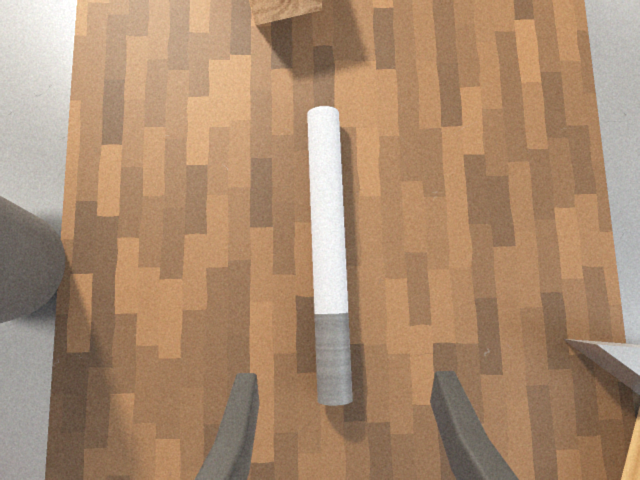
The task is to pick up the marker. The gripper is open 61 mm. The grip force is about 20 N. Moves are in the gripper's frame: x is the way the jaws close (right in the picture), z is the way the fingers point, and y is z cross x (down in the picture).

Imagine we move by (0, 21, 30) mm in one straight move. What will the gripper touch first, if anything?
Nothing
